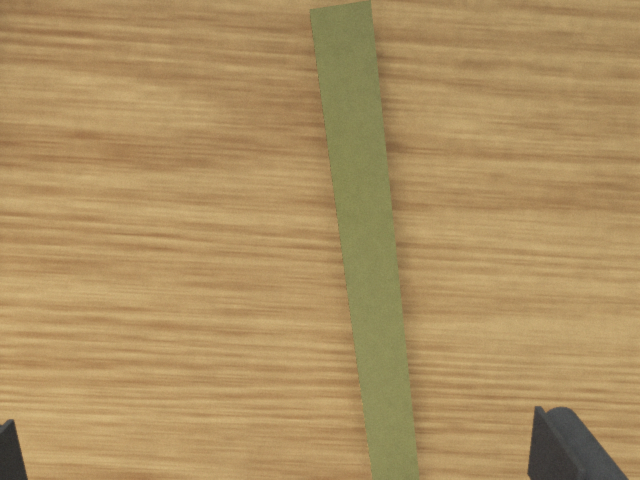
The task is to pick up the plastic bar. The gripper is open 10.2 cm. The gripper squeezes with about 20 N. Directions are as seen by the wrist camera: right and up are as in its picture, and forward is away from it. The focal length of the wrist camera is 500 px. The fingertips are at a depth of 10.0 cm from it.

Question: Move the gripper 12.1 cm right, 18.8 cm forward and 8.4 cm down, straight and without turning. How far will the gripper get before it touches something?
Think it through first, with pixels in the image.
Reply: Path of the gripper's tip: (276, 446) to (513, 457)
Height above the table: 14.3 cm to -1.3 cm
After 18.7 cm, a finger hits the plastic bar at (388, 472).
Answer: About 18.7 cm

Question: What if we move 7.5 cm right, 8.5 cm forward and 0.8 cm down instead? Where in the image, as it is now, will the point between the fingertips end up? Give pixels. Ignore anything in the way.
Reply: (497, 373)

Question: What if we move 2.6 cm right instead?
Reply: (404, 446)

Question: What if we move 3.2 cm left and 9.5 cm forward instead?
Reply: (214, 345)

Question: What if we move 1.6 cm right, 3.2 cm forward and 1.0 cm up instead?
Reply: (345, 358)

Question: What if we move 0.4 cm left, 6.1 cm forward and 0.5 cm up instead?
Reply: (281, 352)

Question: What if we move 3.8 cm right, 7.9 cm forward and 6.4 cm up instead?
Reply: (402, 177)
